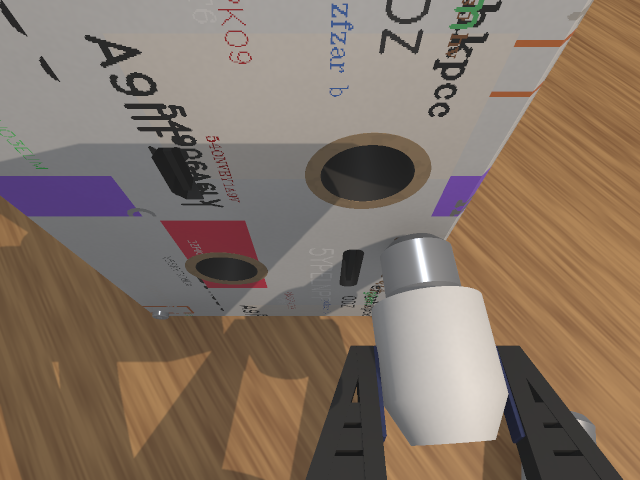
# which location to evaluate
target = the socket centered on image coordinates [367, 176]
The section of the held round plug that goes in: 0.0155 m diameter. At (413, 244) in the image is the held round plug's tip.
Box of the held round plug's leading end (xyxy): [389, 232, 438, 254]
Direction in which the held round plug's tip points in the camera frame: [-0.07, -0.89, 0.46]
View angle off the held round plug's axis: 65 deg
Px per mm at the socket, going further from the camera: 3.5
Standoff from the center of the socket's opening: 1 mm
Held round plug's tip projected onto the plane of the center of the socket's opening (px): (412, 238)
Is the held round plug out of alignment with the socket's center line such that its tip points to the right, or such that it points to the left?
Left
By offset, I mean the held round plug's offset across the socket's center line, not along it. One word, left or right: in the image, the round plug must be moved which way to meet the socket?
left
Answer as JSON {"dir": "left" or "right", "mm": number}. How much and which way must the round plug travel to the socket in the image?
{"dir": "left", "mm": 7}
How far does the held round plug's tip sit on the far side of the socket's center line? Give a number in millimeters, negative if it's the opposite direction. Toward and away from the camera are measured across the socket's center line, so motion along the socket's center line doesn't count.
25
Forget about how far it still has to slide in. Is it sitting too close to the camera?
No
